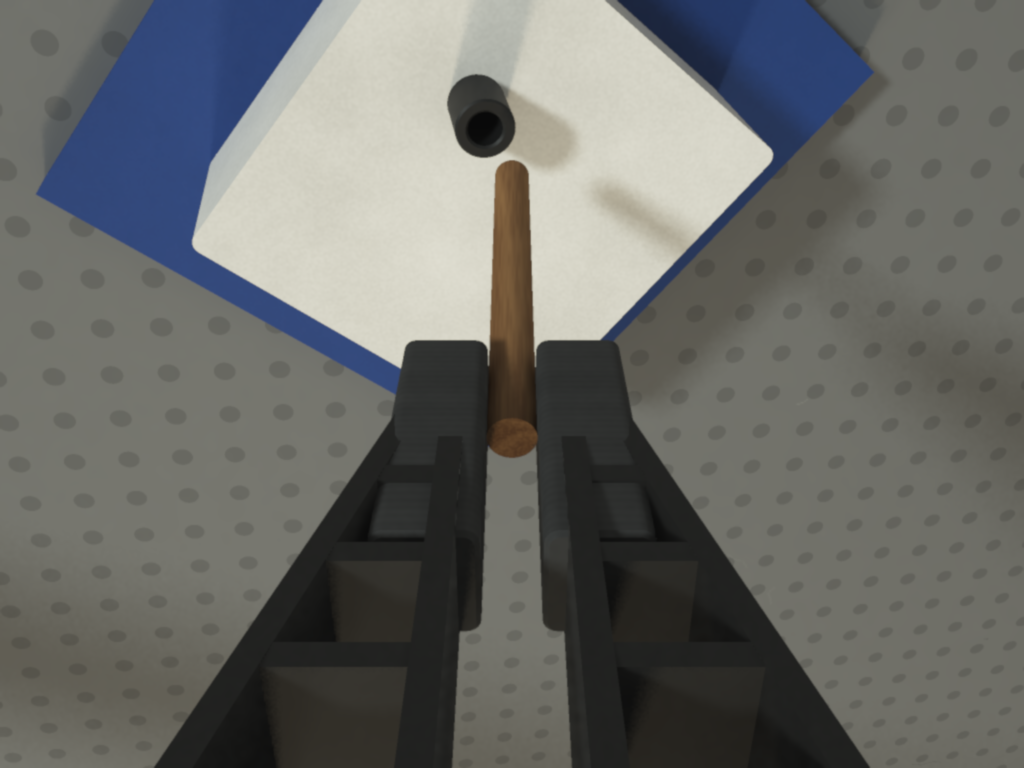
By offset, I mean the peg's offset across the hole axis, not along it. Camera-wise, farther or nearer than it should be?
Farther

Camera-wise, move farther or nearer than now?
Nearer

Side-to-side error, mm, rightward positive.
1.6 mm

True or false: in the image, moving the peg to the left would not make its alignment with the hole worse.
True

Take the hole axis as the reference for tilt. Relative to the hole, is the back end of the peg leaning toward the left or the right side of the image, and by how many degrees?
Toward the left side, 8 degrees
